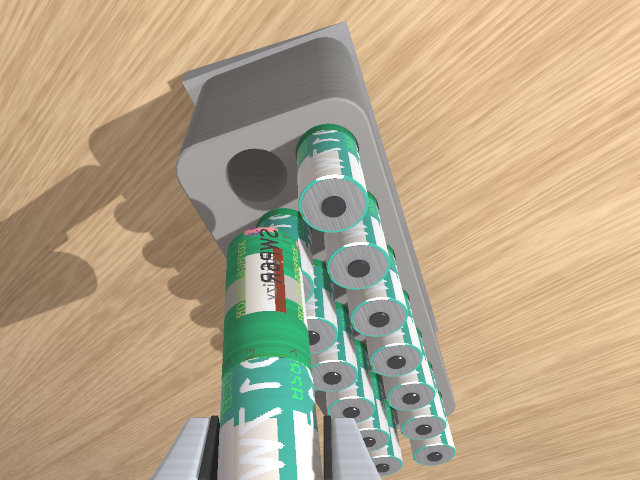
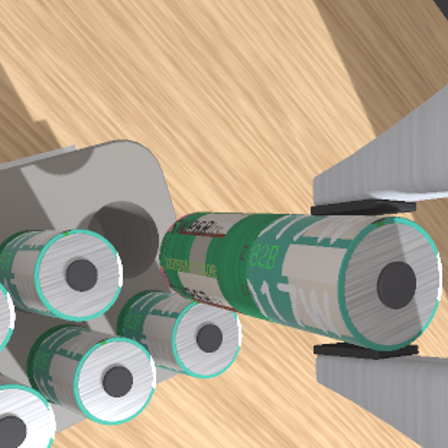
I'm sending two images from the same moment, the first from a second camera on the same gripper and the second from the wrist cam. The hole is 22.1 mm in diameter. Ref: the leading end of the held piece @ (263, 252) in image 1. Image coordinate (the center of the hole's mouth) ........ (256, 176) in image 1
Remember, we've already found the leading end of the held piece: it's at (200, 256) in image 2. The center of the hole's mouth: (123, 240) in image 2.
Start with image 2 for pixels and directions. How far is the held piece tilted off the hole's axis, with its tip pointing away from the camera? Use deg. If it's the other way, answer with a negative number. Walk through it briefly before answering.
If it were straight, the held piece would be seen about 31° from end-on
It's seen about 25° from end-on
Its rear end leans 31 - 25 = 6° closer to the camera, so its tip points farther from the camera
=> 6

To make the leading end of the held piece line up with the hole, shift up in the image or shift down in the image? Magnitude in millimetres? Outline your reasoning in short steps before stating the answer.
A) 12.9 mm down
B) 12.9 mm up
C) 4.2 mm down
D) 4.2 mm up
Tip at (200, 256), hole at (123, 240)
Gap along the axis ≈ 42.1 mm
Pushed straight in, it lands at (123, 255)
Its miss has a component of 15.0 px down in the image
Scale that way ≈ 3.57 px/mm
Offset = 15.0 / 3.57 = 4.2 mm
=> D

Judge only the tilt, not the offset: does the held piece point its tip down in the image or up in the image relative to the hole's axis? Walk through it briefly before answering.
Tip at (200, 256)
50 mm back along its center line: (320, 274)
If it were straight, that would be at (341, 259)
The difference has a component of 14.5 px down in the image
At about 5.59 px/mm, that's 14.5 / 5.59 = 2.6 mm
Its rear end leans asin(2.6 / 50) = 3° that way, so its tip points up in the image
=> up
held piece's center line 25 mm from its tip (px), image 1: (265, 323)
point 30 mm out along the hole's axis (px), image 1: (251, 227)
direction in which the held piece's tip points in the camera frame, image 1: [-0.10, -0.70, 0.71]
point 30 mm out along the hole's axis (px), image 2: (175, 239)
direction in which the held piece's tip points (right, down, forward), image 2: [-0.52, -0.11, 0.85]
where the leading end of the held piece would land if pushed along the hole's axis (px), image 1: (268, 175)
